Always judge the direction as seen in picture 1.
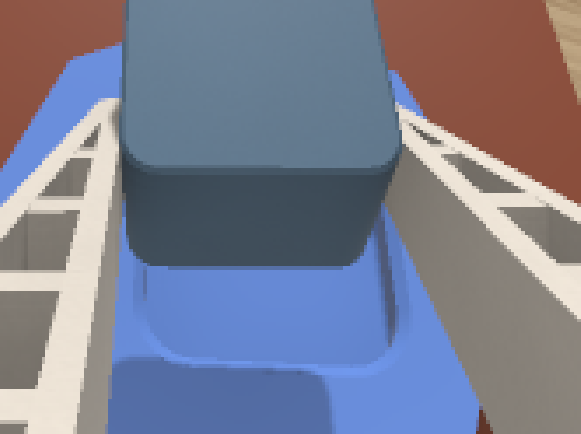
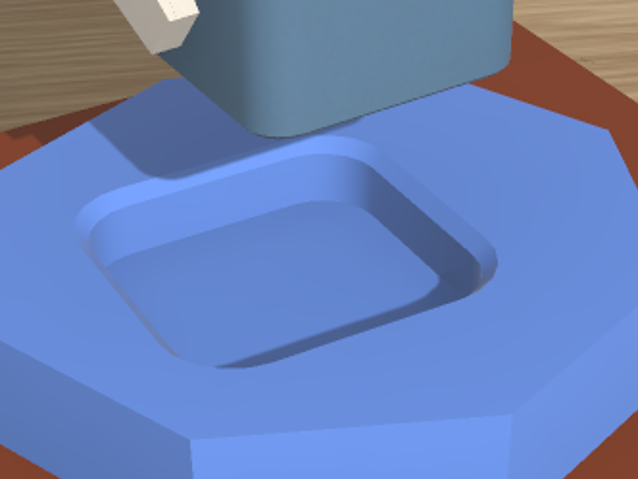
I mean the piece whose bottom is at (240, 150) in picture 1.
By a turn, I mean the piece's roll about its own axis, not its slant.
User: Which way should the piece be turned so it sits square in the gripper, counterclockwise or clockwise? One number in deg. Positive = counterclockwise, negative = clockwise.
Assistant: 1
